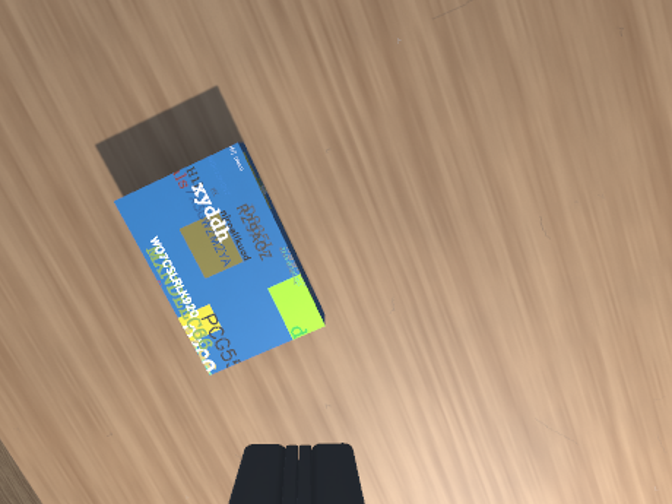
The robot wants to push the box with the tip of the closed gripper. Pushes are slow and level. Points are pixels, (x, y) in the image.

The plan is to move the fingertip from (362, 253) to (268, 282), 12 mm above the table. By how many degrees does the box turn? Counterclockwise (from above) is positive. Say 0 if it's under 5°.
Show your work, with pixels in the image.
In the image, it goes mostly left.
The center of mass is at (226, 261).
The push's line passes below the center of mass.
Pushing left, below the center of mass, turns it clockwise.
Answer: -24
